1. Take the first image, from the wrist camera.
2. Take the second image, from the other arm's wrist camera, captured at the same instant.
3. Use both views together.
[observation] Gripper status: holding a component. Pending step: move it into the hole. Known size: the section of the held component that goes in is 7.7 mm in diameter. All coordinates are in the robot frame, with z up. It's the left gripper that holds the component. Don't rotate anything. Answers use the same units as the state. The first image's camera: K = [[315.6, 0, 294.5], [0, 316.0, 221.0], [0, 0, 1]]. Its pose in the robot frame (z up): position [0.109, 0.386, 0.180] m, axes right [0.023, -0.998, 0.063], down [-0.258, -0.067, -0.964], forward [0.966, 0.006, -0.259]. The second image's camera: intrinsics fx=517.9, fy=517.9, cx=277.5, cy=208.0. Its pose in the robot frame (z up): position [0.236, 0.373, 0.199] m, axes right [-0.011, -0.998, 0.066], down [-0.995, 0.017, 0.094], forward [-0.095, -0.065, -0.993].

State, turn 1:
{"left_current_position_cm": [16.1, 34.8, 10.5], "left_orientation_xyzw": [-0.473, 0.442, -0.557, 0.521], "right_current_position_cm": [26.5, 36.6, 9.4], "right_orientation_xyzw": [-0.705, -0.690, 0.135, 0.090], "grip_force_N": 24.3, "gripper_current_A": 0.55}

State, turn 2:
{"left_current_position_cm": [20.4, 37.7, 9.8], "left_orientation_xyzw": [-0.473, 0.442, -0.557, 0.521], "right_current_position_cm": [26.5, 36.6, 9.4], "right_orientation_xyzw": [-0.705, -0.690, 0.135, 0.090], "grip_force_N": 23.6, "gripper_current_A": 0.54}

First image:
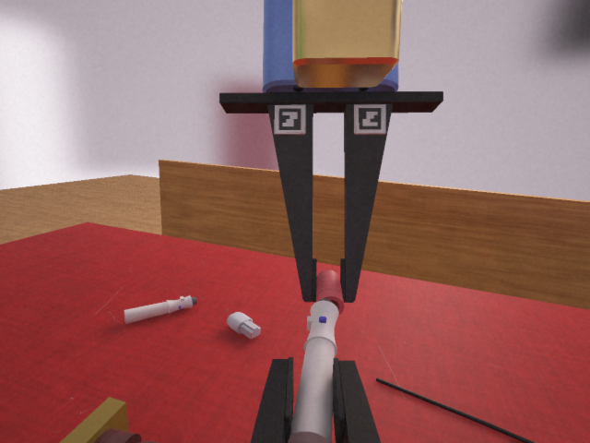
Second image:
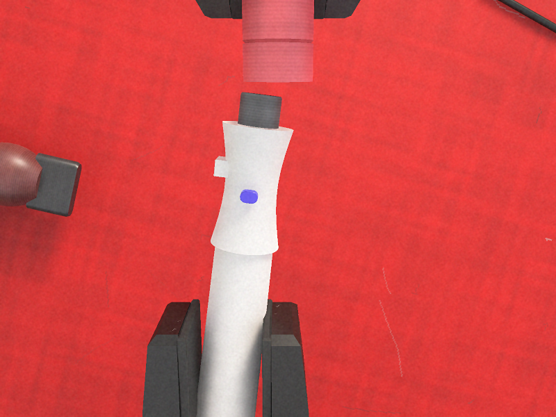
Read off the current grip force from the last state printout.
23.6 N
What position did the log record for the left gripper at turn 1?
[16.1, 34.8, 10.5]
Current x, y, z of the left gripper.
[20.4, 37.7, 9.8]
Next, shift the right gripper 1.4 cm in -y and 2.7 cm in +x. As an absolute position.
[29.2, 35.2, 9.4]
